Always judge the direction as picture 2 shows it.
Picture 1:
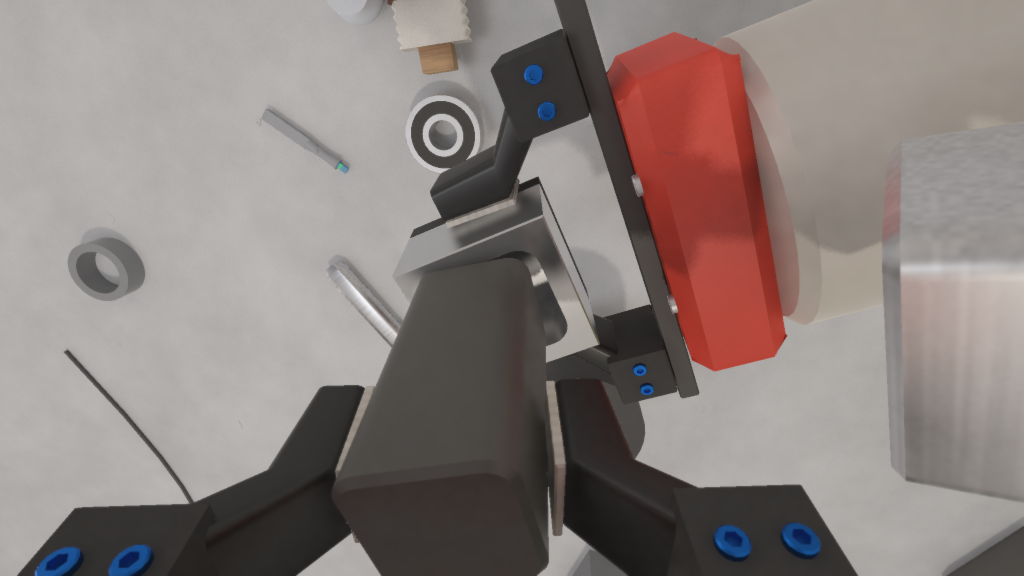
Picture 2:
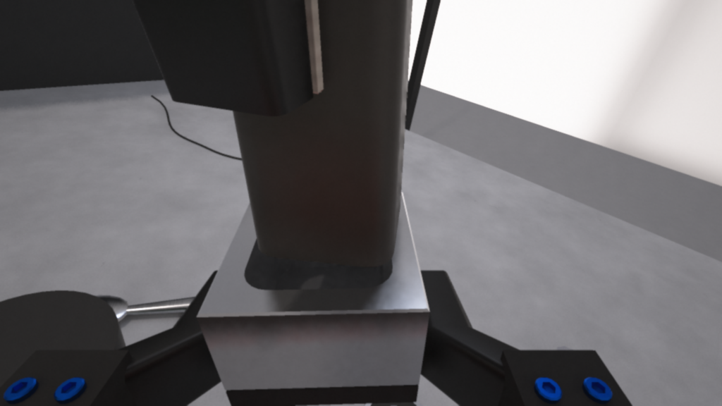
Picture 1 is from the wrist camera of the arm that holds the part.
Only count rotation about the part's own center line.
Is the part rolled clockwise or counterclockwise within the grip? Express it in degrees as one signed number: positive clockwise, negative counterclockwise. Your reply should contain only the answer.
-12
